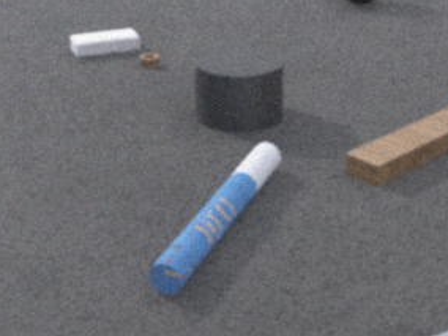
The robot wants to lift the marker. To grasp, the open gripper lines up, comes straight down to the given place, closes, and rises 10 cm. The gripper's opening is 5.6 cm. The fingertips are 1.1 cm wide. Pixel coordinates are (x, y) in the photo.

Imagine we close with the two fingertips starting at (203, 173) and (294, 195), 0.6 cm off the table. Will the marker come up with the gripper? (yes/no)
yes
